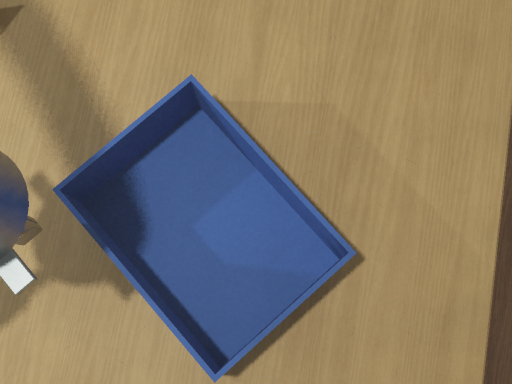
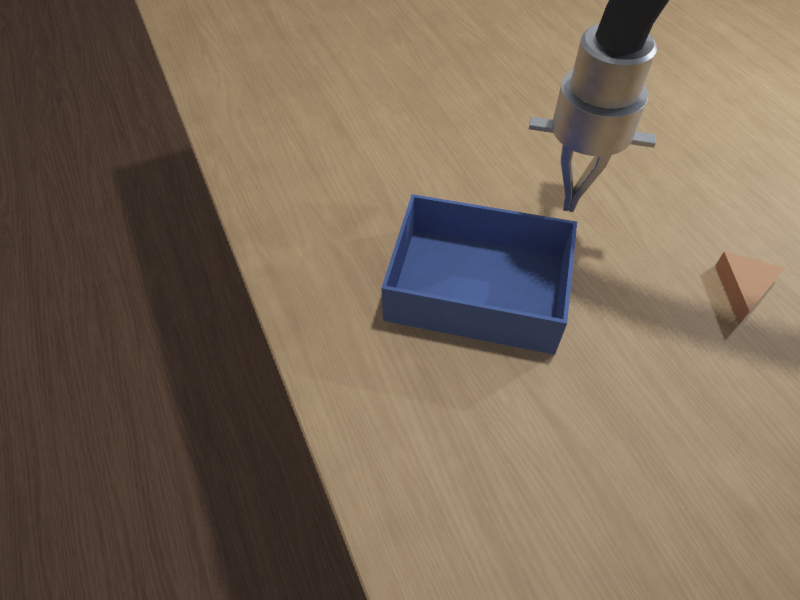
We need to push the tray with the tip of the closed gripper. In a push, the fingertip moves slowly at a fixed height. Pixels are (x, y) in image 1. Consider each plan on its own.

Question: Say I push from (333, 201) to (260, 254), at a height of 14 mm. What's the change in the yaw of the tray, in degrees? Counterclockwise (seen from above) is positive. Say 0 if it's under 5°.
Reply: -17

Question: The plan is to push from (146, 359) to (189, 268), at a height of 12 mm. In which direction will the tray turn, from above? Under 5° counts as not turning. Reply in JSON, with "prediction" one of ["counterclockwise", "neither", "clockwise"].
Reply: {"prediction": "neither"}

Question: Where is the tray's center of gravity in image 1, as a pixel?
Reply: (207, 228)

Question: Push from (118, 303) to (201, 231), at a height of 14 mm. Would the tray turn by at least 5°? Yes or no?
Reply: No

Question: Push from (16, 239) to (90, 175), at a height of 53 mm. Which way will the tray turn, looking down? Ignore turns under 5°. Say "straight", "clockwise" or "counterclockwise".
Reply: clockwise

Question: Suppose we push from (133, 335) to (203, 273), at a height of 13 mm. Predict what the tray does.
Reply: It slides, and turns counterclockwise by about 5° (seen from above).

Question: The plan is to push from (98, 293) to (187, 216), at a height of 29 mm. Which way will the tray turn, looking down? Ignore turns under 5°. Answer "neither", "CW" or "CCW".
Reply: CW

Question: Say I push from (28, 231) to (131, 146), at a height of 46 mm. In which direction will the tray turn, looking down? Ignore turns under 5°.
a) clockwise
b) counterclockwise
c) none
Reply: a
